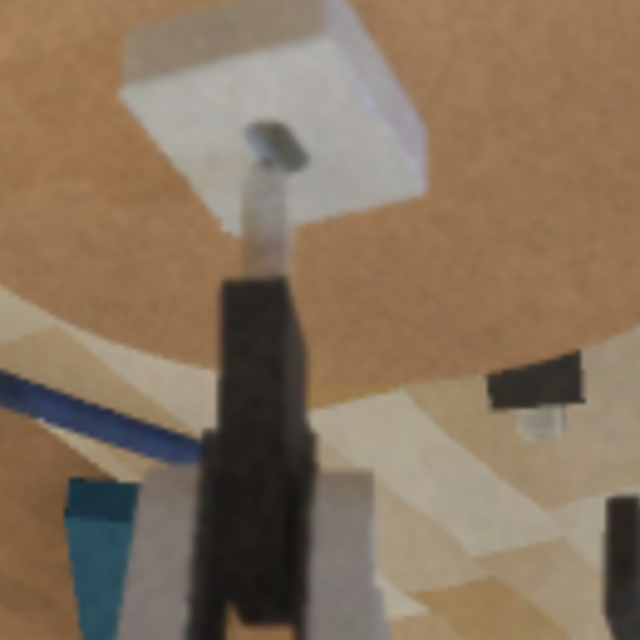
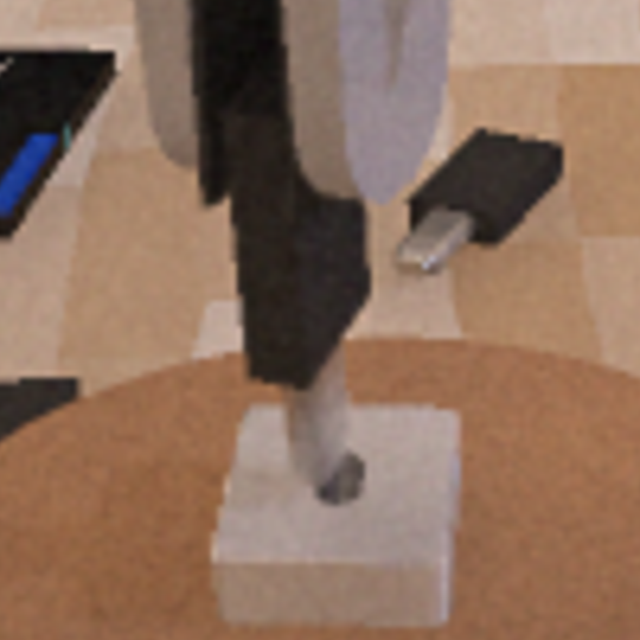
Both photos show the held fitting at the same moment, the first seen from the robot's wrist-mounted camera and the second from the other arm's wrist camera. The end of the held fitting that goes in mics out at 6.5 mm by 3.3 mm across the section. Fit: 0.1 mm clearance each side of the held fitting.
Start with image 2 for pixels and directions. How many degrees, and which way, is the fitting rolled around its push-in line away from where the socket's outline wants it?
16.7° clockwise.
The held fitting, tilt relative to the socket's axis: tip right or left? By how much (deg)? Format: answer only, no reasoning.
1.0° right
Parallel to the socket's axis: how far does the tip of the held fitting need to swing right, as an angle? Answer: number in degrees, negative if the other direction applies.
-1.0
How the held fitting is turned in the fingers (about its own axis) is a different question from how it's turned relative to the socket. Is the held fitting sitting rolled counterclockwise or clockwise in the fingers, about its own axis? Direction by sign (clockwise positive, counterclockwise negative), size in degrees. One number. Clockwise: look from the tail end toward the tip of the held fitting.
-4.6
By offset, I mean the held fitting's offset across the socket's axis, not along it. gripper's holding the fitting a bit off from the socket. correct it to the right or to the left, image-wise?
to the right
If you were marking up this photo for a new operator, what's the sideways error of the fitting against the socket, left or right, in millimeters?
Left, 1.3 mm
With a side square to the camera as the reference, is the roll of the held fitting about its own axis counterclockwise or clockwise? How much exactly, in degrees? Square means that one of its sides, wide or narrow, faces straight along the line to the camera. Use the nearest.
Hard to tell from this view: somewhere between 29.0° clockwise and 1.0° counterclockwise. I'd look again from closer, or from another side.
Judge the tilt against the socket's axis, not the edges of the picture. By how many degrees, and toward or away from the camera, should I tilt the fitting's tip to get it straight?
4.6 degrees, toward the camera.
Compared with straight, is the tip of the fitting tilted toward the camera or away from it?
The tip is tilted 4.6° away from the camera.
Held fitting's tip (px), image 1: (268, 173)
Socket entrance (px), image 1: (277, 147)
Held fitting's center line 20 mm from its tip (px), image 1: (265, 419)
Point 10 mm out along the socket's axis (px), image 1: (271, 259)
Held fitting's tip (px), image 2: (321, 470)
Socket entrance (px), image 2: (339, 477)
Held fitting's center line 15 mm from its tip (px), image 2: (307, 302)
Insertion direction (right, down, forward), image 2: [-0.06, 0.84, 0.54]
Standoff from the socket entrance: 1.4 mm
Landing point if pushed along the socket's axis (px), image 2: (322, 485)
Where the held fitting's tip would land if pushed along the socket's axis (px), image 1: (268, 158)
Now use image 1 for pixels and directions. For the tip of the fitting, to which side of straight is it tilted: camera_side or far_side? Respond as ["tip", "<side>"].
["tip", "camera_side"]
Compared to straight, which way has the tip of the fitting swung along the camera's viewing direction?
Toward the camera
